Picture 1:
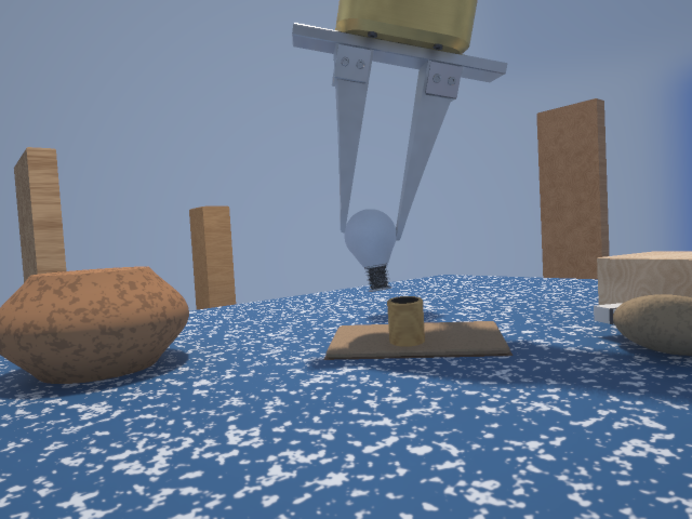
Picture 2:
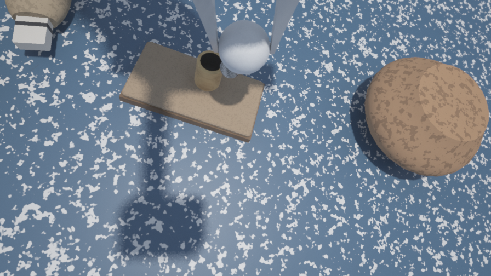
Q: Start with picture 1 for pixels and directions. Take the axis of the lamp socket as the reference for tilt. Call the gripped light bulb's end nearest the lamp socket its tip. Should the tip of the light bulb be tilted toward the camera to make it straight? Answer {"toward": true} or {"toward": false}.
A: {"toward": false}
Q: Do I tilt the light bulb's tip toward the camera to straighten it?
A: No.
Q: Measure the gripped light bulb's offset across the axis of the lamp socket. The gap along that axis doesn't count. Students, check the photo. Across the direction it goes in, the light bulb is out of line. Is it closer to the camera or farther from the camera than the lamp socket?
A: Farther
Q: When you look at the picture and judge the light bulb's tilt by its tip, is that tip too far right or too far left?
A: The tip is too far right.
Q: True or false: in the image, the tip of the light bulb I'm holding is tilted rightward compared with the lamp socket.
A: True
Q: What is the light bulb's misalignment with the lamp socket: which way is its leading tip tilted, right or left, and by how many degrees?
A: Right, 7 degrees
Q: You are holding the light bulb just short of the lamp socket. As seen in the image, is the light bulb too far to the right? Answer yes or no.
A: No
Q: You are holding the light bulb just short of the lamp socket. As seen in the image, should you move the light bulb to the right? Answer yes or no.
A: Yes
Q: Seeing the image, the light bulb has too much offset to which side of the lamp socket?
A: The left
